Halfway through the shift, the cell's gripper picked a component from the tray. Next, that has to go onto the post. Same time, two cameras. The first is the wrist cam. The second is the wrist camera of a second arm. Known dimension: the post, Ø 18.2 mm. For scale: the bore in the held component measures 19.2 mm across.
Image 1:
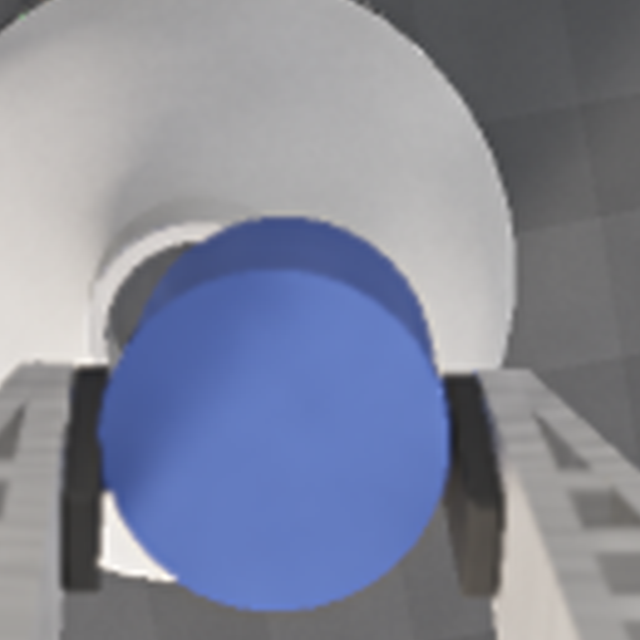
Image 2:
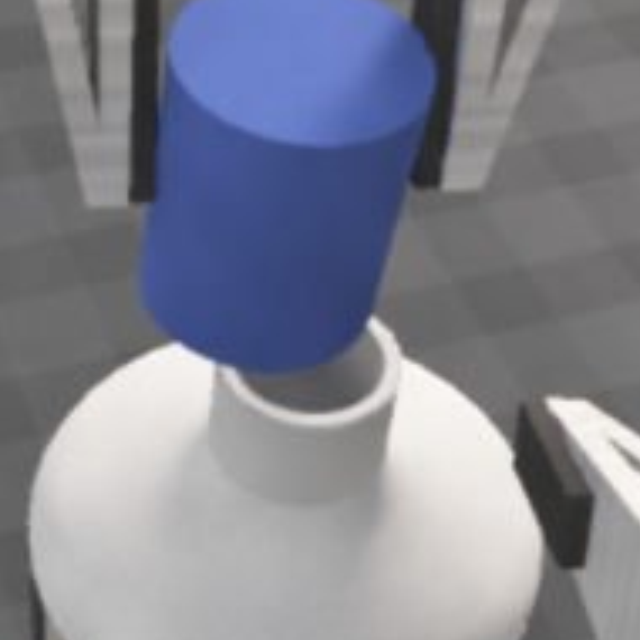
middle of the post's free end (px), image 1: [201, 336]
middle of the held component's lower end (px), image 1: [284, 364]
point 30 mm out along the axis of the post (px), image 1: [203, 428]
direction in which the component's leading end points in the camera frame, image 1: [0.06, -0.23, 0.97]
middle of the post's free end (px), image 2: [308, 357]
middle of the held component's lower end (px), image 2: [255, 287]
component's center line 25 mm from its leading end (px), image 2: [299, 70]
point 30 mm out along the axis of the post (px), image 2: [345, 109]
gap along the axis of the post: 9.7 mm
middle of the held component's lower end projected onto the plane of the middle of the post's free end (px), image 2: [247, 360]
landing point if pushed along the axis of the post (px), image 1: [279, 337]
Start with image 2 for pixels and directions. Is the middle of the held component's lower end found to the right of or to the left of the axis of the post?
left
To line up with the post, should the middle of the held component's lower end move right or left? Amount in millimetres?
right, 5.8 mm
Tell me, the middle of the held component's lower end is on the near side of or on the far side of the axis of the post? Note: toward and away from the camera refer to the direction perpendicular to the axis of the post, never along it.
near side
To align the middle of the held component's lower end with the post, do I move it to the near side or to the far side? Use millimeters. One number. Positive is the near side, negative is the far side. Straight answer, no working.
-1.5
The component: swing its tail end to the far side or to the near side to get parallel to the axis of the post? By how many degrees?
0°
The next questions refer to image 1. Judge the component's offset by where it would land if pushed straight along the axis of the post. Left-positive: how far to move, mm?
6.0 mm
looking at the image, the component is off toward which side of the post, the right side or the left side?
the right side
